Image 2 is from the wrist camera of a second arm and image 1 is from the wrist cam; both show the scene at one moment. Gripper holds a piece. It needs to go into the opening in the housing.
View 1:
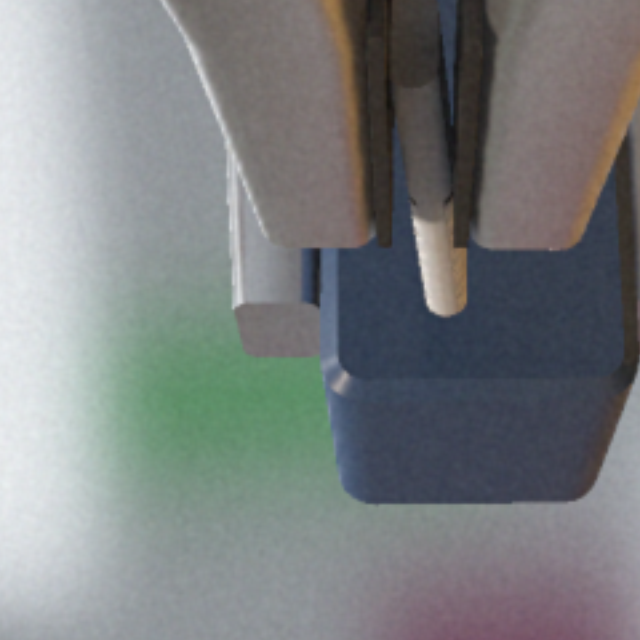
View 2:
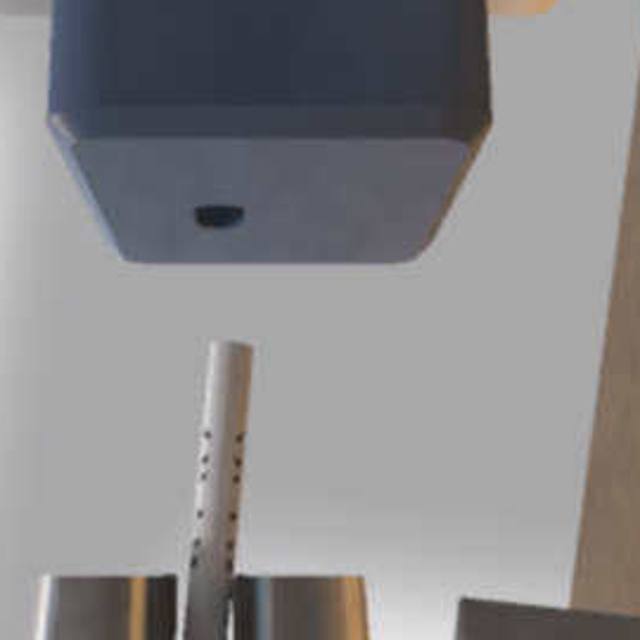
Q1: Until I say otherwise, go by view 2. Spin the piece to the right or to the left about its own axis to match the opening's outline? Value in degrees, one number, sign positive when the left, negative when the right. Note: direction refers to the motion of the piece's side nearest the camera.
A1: 1
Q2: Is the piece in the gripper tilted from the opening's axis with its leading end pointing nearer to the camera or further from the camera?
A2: Further
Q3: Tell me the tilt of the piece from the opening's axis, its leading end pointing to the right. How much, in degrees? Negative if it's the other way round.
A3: 5
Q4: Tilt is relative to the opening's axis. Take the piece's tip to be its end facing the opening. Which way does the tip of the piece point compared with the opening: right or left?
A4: Right
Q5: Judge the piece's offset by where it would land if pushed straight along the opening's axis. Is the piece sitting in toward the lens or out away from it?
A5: out
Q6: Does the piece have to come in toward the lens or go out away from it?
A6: in
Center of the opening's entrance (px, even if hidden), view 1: [435, 175]
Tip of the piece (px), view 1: [446, 272]
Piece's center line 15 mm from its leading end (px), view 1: [431, 164]
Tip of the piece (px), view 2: [232, 353]
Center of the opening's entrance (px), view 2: [220, 217]
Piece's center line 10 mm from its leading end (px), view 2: [218, 497]
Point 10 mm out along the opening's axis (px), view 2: [218, 371]
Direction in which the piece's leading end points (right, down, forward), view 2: [0.08, -0.90, 0.42]
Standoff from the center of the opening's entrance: 7.5 mm
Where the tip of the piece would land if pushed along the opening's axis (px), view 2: [233, 249]
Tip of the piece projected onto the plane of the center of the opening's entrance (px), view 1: [445, 308]
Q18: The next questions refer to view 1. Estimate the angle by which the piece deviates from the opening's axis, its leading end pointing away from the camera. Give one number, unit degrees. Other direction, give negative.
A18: -7
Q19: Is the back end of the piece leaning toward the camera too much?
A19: No
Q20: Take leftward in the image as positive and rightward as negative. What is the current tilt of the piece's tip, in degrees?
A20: -5°
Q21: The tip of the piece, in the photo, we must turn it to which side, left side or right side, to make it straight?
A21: left
